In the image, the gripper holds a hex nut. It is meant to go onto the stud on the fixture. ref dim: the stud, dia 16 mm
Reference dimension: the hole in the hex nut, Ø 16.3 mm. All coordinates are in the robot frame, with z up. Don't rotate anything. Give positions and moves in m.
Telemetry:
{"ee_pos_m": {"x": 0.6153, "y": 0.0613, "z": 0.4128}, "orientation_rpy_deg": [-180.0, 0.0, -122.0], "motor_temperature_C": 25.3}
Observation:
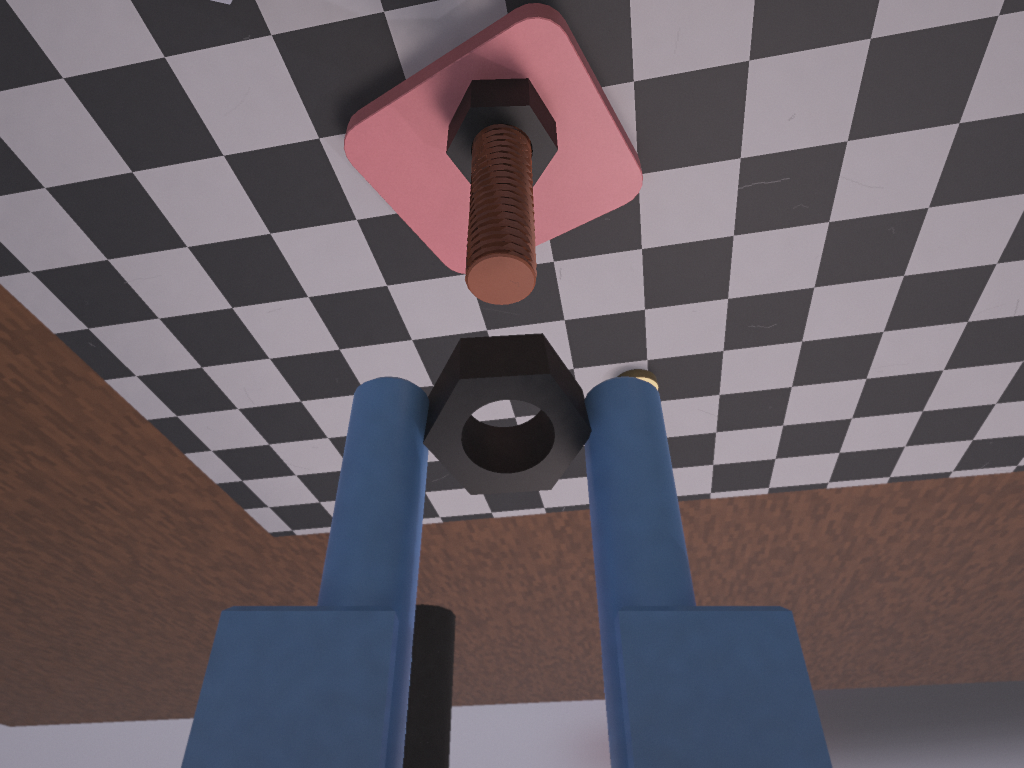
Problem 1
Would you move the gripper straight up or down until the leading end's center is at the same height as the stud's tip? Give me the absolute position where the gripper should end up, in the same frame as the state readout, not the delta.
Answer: {"x": 0.6153, "y": 0.0613, "z": 0.3820}
